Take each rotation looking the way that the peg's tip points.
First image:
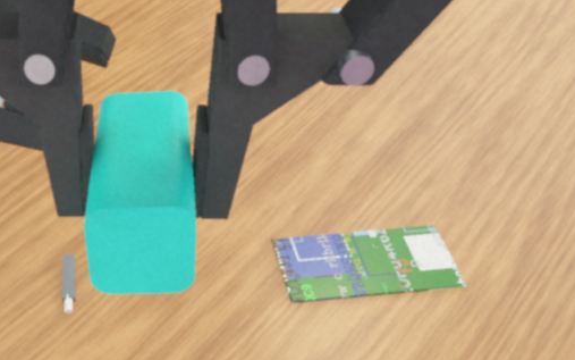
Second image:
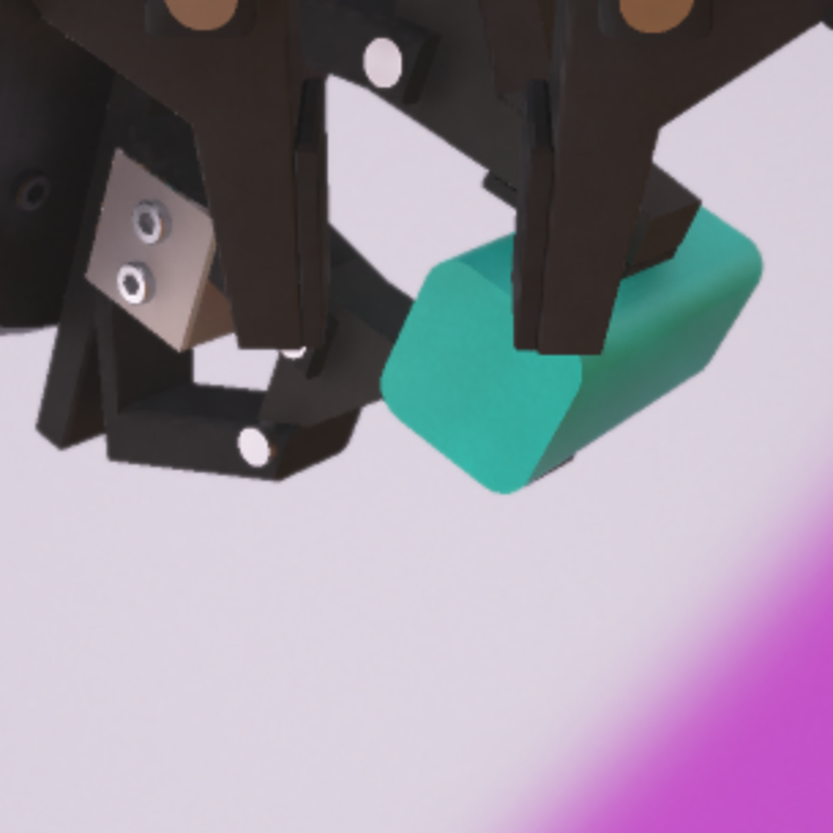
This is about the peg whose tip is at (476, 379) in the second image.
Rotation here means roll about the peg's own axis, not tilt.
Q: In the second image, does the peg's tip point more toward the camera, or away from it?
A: toward

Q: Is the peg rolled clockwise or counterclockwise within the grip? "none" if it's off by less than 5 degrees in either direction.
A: none
